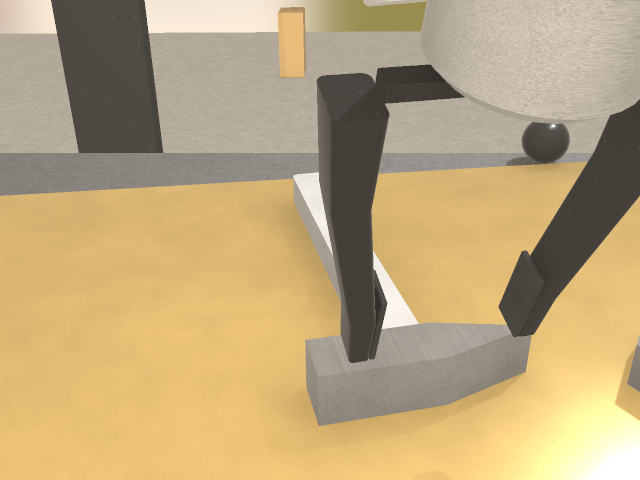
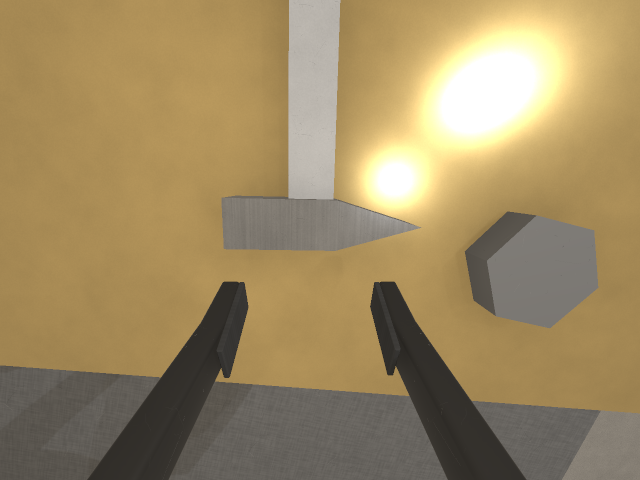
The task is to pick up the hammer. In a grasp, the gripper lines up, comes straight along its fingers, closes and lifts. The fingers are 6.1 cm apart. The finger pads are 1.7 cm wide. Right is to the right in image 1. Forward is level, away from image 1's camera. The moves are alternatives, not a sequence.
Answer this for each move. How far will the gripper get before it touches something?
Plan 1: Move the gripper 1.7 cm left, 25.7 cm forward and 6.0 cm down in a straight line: About 13.6 cm
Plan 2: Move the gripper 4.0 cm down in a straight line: All the way
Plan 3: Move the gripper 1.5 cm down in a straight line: All the way
